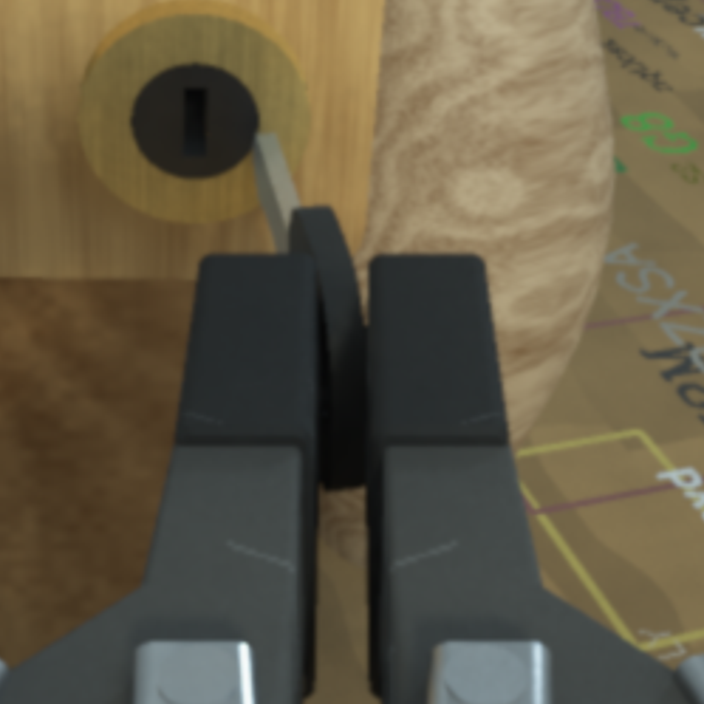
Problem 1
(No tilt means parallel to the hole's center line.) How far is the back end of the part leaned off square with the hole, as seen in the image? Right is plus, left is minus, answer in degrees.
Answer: 5.6°
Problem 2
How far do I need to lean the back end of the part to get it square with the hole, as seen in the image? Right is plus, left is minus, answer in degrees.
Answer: -5.6°
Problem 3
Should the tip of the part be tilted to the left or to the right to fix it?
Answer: The tip should be tilted to the right.
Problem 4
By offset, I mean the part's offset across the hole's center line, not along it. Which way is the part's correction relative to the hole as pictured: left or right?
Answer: Left
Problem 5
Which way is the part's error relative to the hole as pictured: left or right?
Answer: Right
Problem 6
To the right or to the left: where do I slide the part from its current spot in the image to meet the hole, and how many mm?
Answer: To the left, 7 mm
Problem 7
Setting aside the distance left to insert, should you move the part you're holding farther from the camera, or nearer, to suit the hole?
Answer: Nearer
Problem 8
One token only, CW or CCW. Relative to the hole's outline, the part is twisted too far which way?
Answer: CCW
